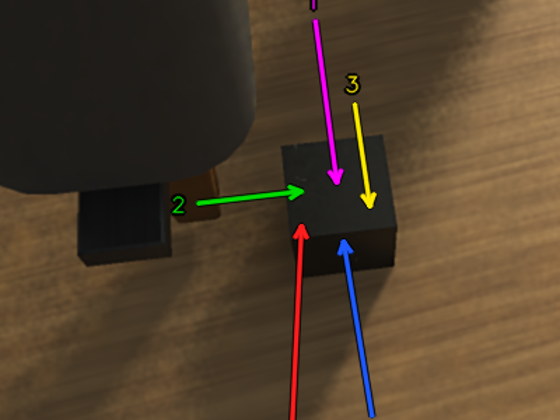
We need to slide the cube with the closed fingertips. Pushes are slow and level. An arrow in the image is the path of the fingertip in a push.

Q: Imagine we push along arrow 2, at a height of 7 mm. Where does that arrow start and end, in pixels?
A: From [198, 203] to [301, 191]

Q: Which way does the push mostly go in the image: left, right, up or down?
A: right

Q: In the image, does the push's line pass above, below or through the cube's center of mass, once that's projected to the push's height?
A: Above it

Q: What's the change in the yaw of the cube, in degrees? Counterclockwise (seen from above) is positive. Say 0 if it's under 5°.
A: -12
